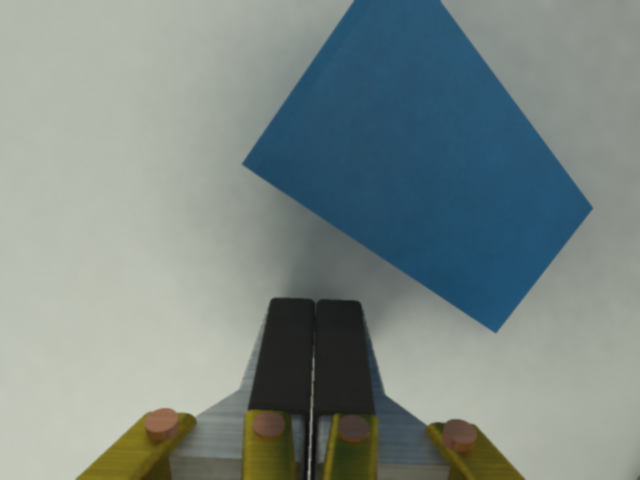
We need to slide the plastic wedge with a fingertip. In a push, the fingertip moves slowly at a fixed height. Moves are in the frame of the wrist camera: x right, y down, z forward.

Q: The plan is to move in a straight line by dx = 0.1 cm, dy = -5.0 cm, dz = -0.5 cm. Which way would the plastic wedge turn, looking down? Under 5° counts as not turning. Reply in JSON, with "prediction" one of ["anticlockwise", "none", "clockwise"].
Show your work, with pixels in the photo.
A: The push goes from (314, 336) to (318, 104).
In the photo, it goes mostly up.
The center of mass is at (409, 163). Projected to the push's height, it's at (402, 165).
The push's line passes left of the center of mass.
Pushing up, left of the center of mass, turns it clockwise.
Answer: {"prediction": "clockwise"}

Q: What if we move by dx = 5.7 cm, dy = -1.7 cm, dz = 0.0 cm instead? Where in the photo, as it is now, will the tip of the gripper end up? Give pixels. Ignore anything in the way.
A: (571, 261)
